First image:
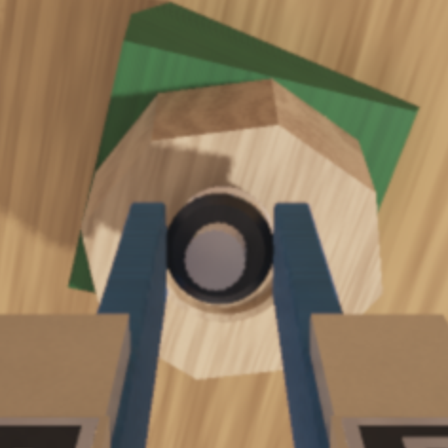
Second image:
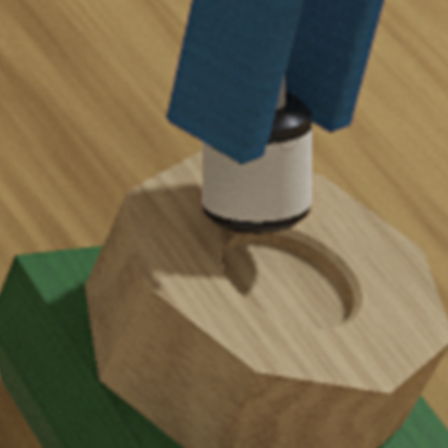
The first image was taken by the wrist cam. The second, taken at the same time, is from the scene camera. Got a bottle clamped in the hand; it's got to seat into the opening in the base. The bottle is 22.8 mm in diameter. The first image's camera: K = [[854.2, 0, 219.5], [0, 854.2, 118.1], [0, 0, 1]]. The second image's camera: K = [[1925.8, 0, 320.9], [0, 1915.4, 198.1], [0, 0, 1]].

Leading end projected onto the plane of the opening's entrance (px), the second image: (247,235)
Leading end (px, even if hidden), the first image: (224,234)
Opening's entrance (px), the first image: (224,268)
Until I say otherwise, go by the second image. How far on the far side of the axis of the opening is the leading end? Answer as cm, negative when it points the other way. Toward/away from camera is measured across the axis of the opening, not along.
0.56
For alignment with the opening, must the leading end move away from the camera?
No
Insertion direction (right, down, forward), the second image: [-0.39, 0.75, 0.54]
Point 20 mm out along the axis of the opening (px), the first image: (225,320)
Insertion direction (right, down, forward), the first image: [0.00, -0.42, 0.91]
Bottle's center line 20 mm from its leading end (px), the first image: (219,246)
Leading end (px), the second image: (256,217)
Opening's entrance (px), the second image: (291,274)
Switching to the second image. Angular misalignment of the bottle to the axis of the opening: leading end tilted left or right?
Right
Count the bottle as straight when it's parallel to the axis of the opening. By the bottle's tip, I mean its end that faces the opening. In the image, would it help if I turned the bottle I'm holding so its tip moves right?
No
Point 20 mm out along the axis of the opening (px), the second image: (327,203)
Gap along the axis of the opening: 0.53 cm
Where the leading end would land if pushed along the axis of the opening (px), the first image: (224,222)
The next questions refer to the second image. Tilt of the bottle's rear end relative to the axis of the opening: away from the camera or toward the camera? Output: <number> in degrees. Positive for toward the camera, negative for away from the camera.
-9
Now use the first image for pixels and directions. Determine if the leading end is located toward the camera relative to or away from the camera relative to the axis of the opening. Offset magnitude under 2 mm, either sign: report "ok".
Toward
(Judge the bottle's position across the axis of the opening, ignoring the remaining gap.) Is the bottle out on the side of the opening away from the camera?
No
